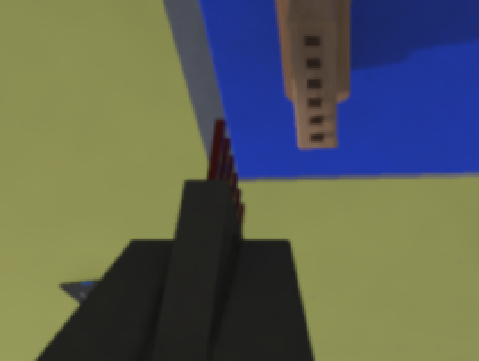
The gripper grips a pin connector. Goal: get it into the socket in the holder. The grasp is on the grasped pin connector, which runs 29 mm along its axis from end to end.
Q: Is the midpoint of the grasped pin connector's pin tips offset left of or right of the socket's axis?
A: left
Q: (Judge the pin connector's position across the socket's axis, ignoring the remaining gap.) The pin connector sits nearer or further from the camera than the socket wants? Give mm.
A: Further, 6.4 mm.
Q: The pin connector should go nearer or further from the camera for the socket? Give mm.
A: Nearer, 6.4 mm.
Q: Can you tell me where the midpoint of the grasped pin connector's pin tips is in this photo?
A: (231, 166)
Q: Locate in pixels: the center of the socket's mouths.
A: (314, 94)
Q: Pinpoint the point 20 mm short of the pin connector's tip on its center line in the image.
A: (211, 326)
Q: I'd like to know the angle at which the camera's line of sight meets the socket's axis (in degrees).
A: 48 degrees
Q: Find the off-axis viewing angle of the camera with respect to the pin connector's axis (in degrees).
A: 55 degrees
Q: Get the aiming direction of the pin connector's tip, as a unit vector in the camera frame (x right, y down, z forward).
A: [0.00, -0.78, 0.62]
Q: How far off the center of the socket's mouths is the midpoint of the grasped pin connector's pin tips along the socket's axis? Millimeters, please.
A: 6.8 mm
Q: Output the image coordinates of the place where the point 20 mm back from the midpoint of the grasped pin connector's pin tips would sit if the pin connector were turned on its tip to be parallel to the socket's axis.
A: (216, 326)
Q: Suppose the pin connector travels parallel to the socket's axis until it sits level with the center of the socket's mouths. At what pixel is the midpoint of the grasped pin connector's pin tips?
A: (236, 123)
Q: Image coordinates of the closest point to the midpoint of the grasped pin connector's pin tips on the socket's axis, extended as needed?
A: (314, 138)
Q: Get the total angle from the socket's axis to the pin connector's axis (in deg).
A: 2 degrees
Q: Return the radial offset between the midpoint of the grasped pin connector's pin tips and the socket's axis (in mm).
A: 11.5 mm
